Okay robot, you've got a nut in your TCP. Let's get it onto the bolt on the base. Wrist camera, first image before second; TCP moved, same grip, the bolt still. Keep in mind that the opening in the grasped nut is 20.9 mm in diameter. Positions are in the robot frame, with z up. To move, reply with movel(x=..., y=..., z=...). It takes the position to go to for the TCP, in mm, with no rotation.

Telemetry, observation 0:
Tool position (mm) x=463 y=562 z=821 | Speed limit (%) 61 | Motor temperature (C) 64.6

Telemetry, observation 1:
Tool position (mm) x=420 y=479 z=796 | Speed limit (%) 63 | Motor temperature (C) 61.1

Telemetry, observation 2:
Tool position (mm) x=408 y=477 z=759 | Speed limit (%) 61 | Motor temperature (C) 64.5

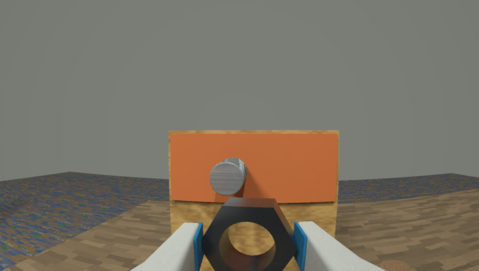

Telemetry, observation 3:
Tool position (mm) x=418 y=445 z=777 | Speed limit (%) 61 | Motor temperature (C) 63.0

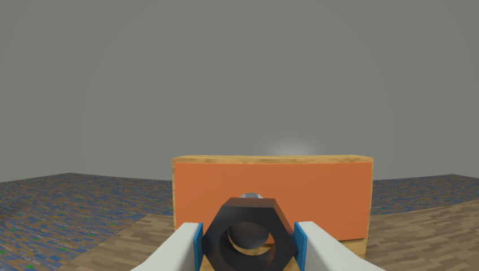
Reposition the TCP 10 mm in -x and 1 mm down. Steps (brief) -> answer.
Now at x=418 y=445 z=777
Move by x=-10 y=0 z=-1
x: 418 - 10 = 408
y: 445 + 0 = 445
z: 777 - 1 = 776
=> movel(x=408, y=445, z=776)
